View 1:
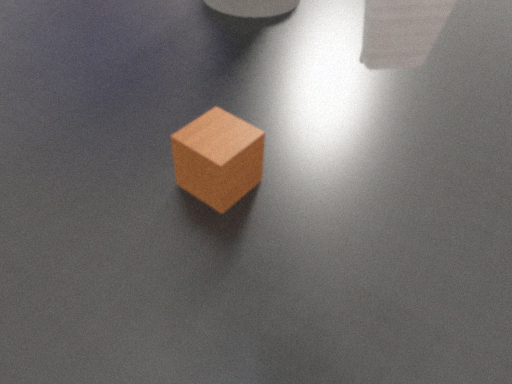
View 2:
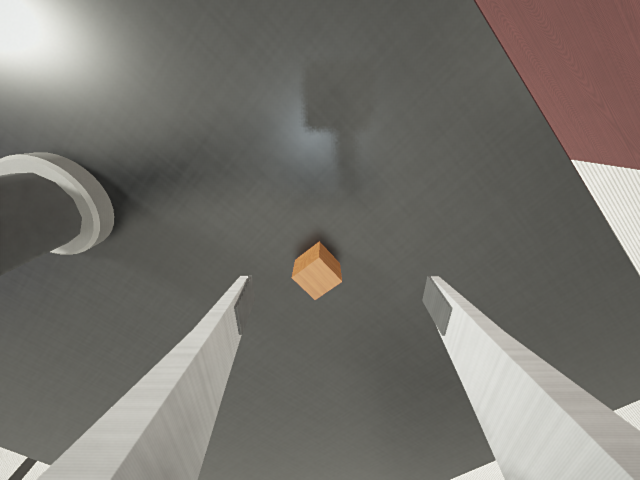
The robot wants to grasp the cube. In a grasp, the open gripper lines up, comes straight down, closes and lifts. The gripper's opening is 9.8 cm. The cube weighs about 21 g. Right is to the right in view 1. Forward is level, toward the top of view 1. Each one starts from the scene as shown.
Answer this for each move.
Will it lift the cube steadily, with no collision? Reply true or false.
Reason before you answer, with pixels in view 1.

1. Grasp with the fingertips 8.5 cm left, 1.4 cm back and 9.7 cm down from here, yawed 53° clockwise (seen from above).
Open fingertips: [46, 254] and [208, 149]
Their height above the table: 0.8 cm
Way in: a finger hits the cube at [206, 113].
Answer: false

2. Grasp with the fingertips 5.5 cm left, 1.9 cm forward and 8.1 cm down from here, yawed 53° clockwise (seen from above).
Open fingertips: [124, 177] and [263, 92]
Their height above the table: 2.4 cm
Way in: clear.
The fingers overlap it by 0.8 cm from their tips.
Width at the pads: 3.2 cm
Once gripped, the pads press on it head-on.
Weight: about 21 g
Center of mass: [219, 159], 1.3 cm horizontally from the middle of where it's gripped
The pads can hold that.
Answer: true
